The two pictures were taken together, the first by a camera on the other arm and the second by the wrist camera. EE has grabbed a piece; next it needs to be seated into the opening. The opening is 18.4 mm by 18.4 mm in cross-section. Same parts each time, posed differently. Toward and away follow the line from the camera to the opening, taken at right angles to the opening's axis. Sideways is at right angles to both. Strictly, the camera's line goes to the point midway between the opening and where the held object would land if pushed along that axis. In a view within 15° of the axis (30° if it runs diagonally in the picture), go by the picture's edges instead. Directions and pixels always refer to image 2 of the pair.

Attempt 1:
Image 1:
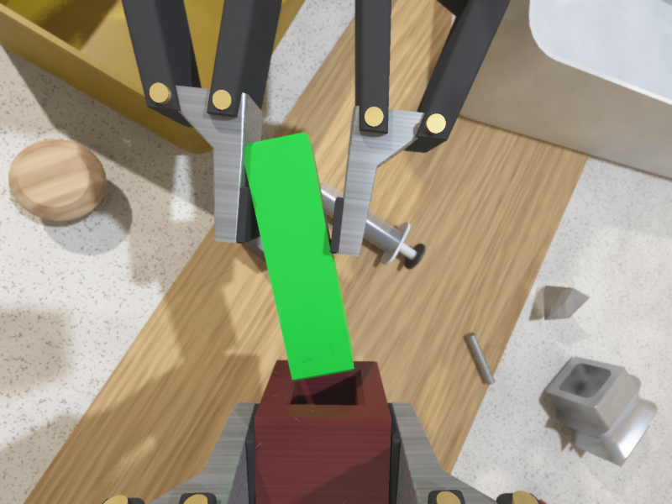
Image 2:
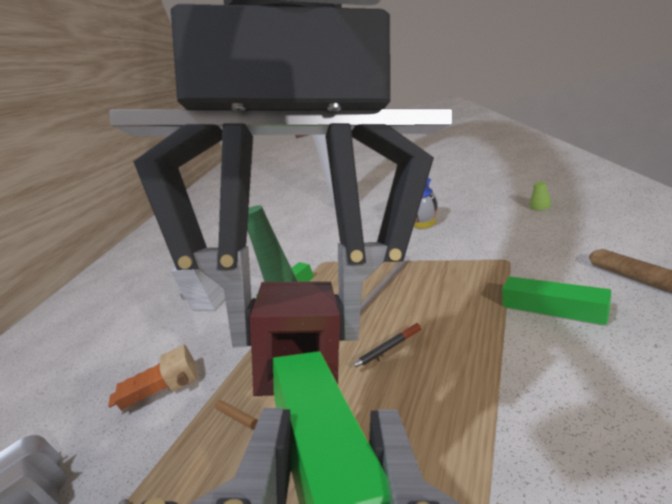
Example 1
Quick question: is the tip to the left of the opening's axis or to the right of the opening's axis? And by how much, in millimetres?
Right, 0.5 mm
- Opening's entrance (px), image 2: [295, 356]
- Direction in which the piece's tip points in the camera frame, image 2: [-0.30, -0.23, 0.93]

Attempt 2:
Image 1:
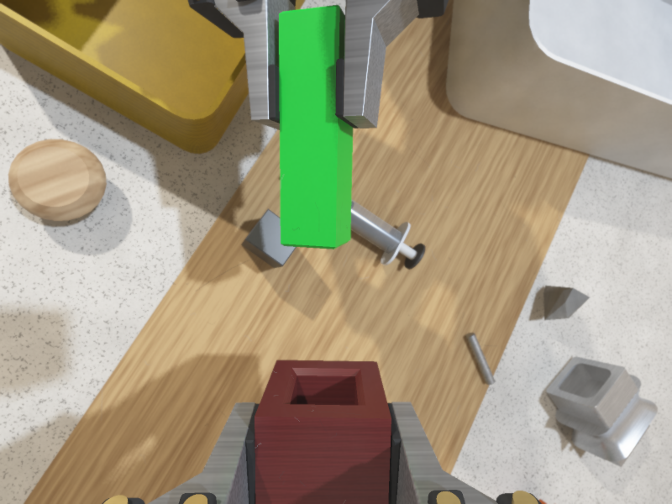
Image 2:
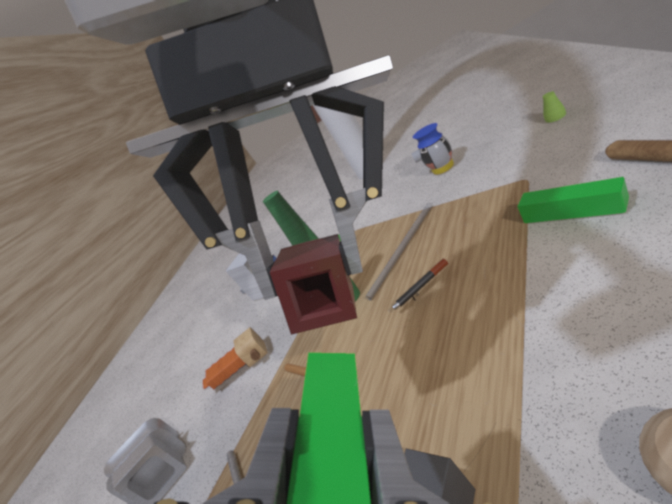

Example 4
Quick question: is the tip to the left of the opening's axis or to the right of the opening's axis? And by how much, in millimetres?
Right, 8.6 mm
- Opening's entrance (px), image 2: [314, 295]
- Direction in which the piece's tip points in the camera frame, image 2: [0.00, -0.24, 0.97]

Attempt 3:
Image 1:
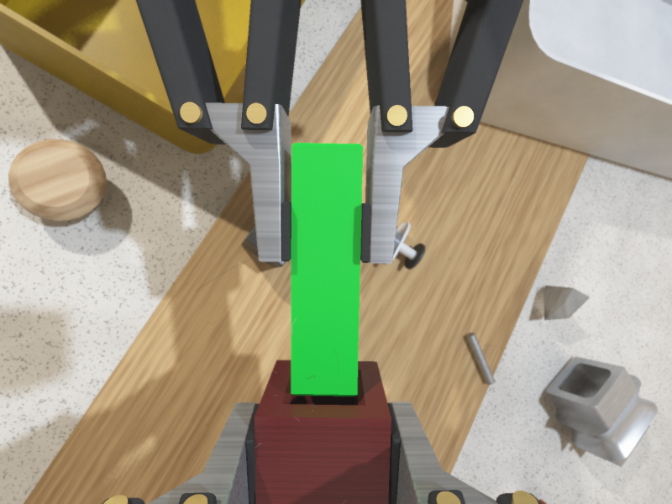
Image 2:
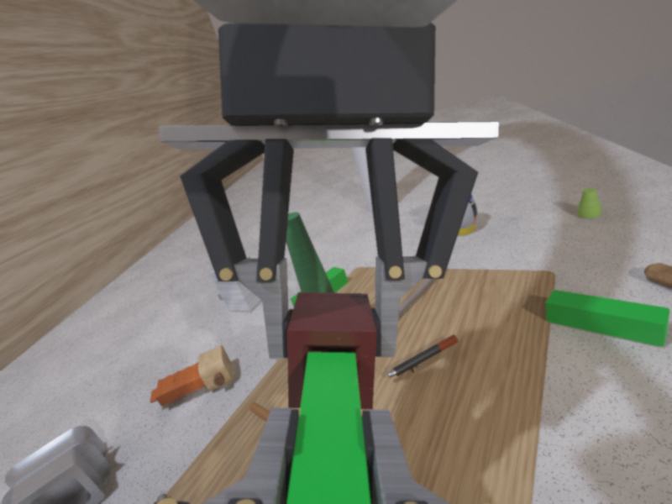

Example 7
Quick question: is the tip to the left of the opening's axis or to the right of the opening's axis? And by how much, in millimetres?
0.0 mm
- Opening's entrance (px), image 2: [331, 371]
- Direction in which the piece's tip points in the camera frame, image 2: [0.00, -0.24, 0.97]

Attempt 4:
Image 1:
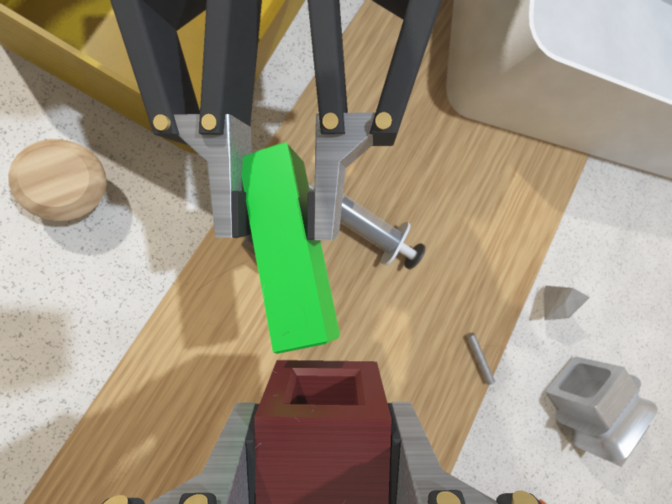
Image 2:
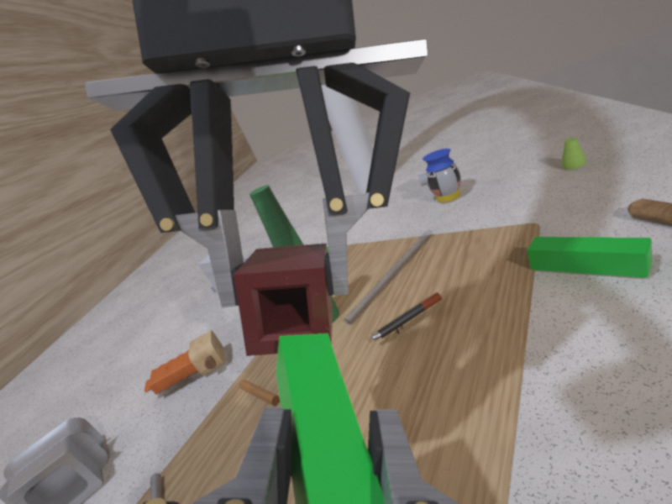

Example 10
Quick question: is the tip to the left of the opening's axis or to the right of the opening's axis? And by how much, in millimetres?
Right, 9.7 mm
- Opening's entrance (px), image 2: [283, 313]
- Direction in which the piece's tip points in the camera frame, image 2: [-0.25, -0.49, 0.84]

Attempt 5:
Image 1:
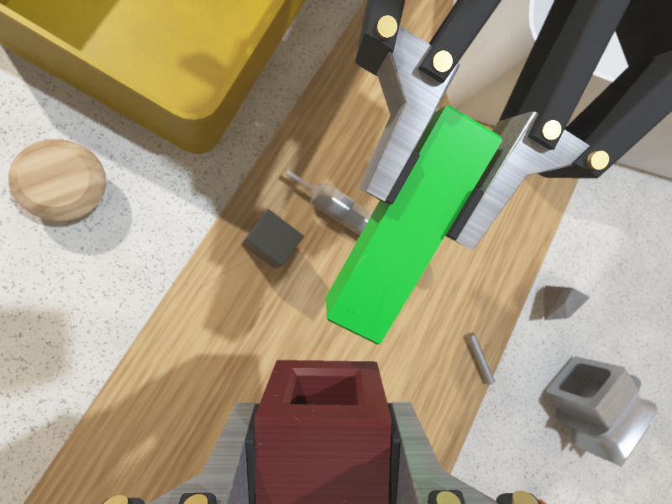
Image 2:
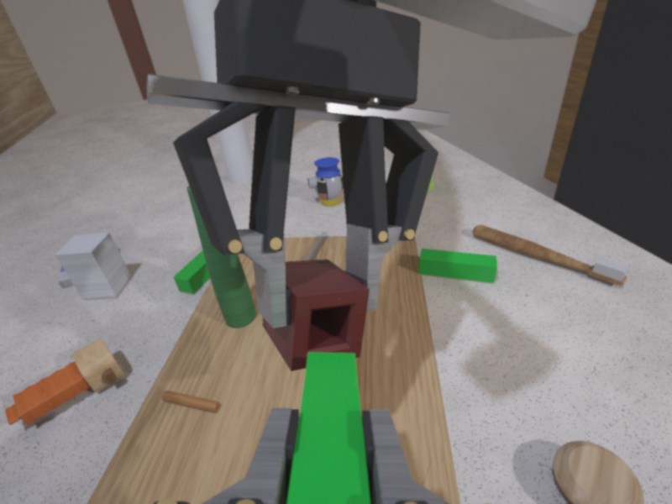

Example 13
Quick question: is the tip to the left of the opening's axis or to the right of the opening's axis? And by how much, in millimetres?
Left, 11.0 mm
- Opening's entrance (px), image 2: [331, 329]
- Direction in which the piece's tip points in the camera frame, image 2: [0.00, -0.24, 0.97]

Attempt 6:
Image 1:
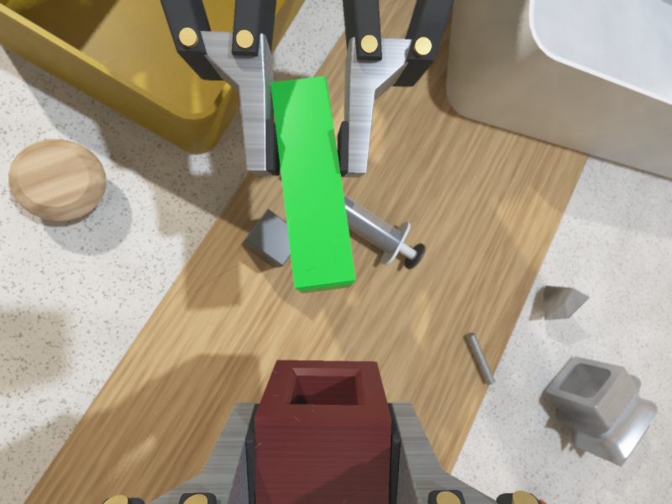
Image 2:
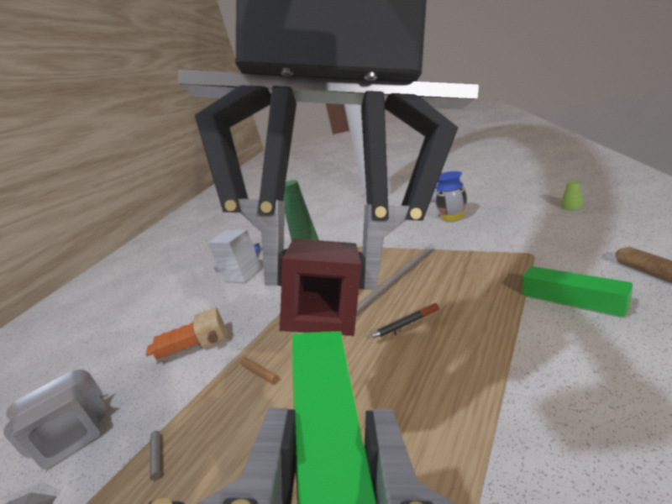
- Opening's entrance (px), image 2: [319, 298]
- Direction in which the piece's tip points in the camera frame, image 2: [-0.13, -0.52, 0.85]
